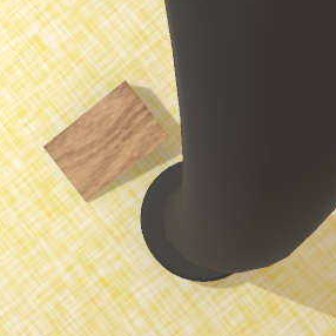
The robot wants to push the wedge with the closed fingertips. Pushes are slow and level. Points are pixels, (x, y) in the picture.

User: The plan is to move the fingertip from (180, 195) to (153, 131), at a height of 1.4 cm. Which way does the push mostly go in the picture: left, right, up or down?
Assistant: up

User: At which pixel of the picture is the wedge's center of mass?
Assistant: (116, 133)

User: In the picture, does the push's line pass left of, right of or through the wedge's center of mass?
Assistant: Right of it

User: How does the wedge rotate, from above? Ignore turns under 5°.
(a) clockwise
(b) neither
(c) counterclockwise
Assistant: c
